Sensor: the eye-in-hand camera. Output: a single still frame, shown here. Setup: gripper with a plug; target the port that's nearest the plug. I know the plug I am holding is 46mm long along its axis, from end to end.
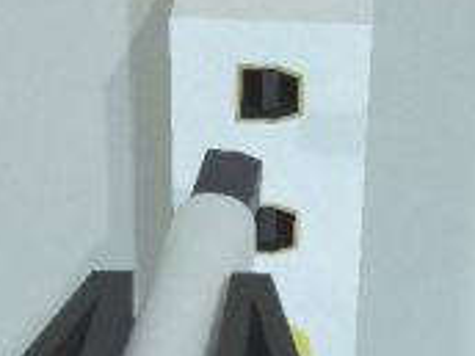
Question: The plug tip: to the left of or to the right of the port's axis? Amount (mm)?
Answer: left, 3.0 mm

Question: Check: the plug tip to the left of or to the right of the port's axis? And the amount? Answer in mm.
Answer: left, 3.0 mm

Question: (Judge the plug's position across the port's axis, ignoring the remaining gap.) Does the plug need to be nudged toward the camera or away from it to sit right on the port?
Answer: Toward it

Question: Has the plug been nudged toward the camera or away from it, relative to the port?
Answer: Away from it

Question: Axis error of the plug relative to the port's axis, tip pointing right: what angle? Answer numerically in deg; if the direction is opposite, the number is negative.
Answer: 6

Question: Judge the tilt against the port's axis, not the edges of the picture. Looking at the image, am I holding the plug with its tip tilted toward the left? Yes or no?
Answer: No

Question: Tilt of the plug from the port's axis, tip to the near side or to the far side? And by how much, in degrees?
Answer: far side, 4°

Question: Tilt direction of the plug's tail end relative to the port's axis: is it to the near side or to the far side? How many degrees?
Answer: near side, 4°

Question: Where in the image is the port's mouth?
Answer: (269, 94)

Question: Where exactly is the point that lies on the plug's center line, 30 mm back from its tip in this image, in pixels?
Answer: (182, 338)

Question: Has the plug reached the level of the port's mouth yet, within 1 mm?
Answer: no

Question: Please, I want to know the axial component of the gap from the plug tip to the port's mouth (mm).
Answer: 11.0 mm

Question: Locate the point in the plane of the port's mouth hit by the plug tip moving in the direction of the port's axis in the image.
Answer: (243, 120)
